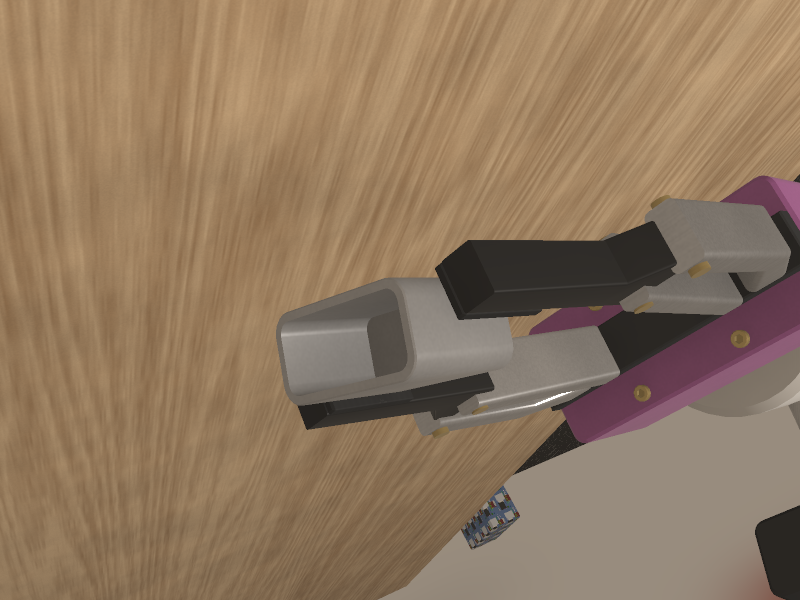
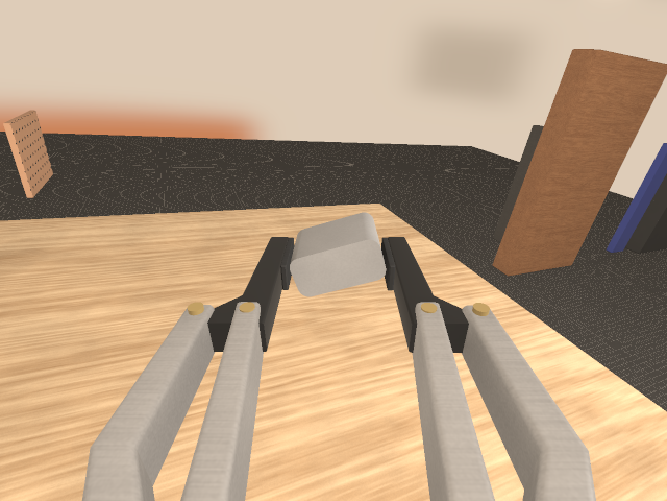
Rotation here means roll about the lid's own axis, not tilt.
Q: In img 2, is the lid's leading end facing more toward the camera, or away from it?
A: Away

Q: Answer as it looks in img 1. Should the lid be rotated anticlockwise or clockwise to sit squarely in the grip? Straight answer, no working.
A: Anticlockwise

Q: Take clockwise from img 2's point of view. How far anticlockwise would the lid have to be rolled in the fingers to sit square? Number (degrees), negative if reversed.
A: -17
